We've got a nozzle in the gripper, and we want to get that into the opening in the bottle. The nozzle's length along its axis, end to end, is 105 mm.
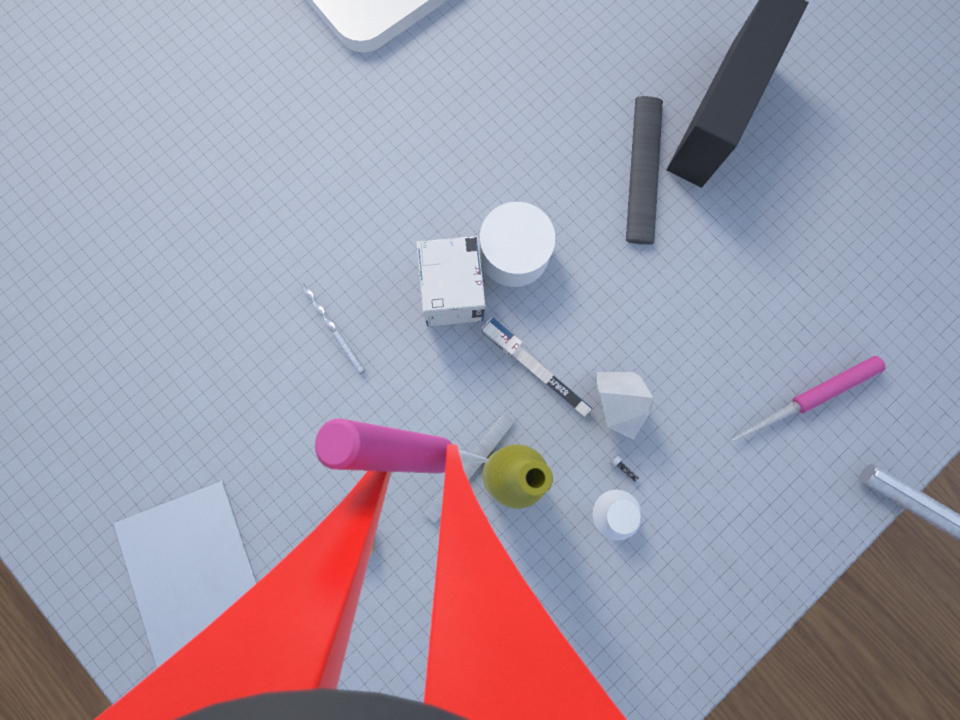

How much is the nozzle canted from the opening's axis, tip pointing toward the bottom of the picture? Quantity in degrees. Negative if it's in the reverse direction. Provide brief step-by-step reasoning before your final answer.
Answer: Tip at (487, 460)
50 mm back along its center line: (434, 454)
If it were straight, that would be at (493, 457)
The difference has a component of 3.2 px toward the top of the picture
At about 3.57 px/mm, that's 3.2 / 3.57 = 0.9 mm
Its tail end leans asin(0.9 / 50) = 1° that way, so its tip points toward the bottom of the picture
Final answer: 1
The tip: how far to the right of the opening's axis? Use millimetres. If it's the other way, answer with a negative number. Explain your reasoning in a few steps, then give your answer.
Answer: Tip at (487, 460), opening at (535, 478)
Gap along the axis ≈ 11.5 mm
Pushed straight in, it lands at (486, 460)
Its miss has a component of 49.3 px left
Scale that way ≈ 2.67 px/mm
Offset = 49.3 / 2.67 = 18.5 mm
Final answer: -18.5
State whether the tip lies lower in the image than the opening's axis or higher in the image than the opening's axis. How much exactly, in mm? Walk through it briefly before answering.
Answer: Tip at (487, 460), opening at (535, 478)
Gap along the axis ≈ 11.5 mm
Pushed straight in, it lands at (486, 460)
Its miss has a component of 17.2 px toward the top of the picture
Scale that way ≈ 2.71 px/mm
Offset = 17.2 / 2.71 = 6.3 mm
Final answer: 6.3 mm higher
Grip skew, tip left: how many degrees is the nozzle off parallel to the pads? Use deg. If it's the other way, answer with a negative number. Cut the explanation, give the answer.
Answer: -19
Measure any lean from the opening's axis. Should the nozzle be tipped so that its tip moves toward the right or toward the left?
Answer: Its tip should move toward the left.
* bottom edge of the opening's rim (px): (535, 488)
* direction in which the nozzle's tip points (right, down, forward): [0.31, 0.18, 0.93]
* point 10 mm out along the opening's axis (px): (538, 478)
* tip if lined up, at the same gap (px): (538, 478)
